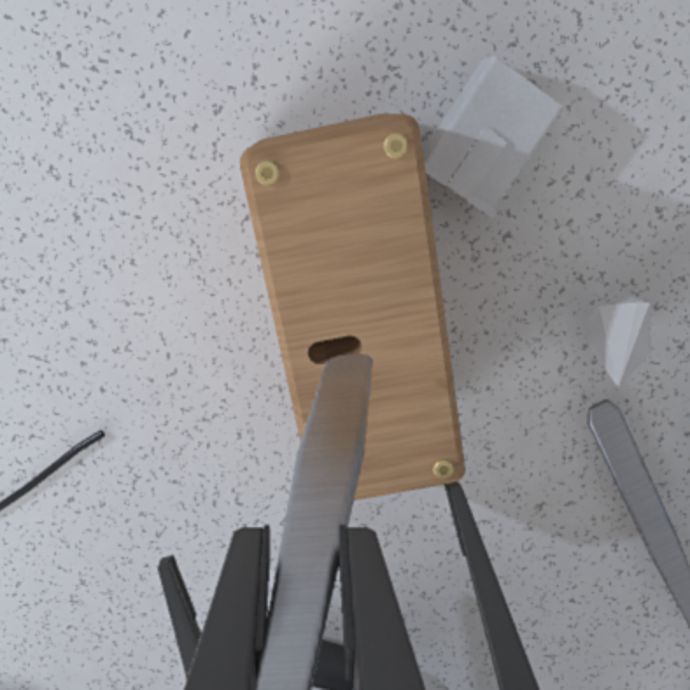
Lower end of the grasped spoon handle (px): (349, 358)
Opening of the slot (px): (334, 350)
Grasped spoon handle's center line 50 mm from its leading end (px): (332, 443)
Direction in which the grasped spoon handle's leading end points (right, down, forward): [0.10, -0.34, 0.93]
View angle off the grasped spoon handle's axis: 15 degrees
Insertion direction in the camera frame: [0.00, -0.38, 0.92]
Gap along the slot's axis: 12 mm
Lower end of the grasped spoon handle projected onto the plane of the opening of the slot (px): (347, 343)
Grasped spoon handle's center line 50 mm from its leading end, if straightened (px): (367, 456)

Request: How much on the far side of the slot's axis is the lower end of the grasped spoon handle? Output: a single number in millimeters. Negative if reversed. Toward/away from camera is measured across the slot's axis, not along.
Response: -1

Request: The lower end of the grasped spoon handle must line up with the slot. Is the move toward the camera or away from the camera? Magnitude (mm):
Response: Away, 1 mm

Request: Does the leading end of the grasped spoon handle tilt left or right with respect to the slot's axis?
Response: Right

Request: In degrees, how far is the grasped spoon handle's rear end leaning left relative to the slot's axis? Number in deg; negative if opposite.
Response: 6

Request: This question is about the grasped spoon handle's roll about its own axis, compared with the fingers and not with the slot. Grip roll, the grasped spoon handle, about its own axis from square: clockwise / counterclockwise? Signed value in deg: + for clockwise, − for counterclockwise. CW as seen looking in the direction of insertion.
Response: -8
